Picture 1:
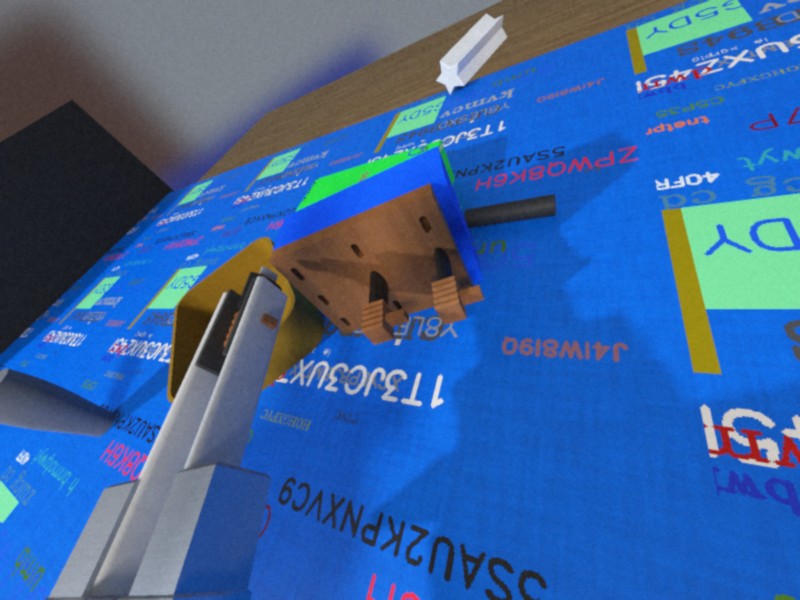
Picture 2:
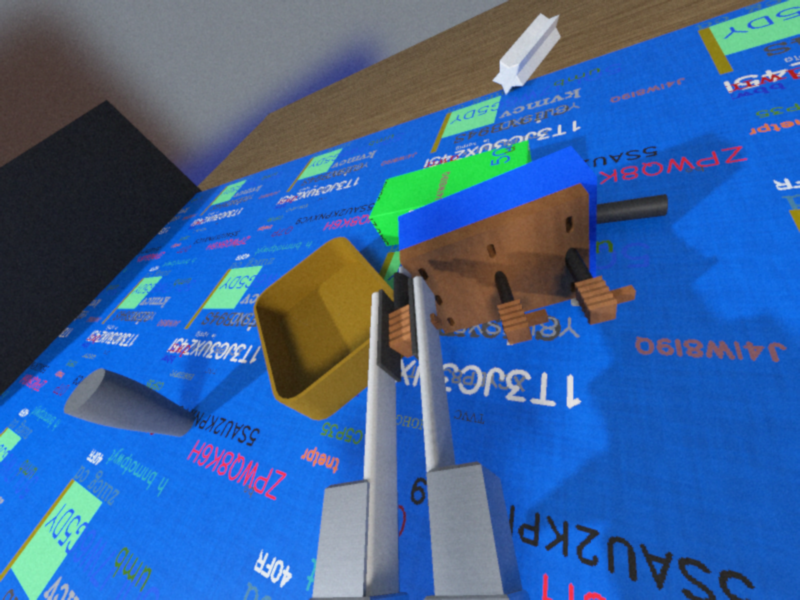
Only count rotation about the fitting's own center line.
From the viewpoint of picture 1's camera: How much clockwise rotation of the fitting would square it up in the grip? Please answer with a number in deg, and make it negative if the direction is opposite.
+10.0
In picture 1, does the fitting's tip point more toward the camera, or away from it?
away
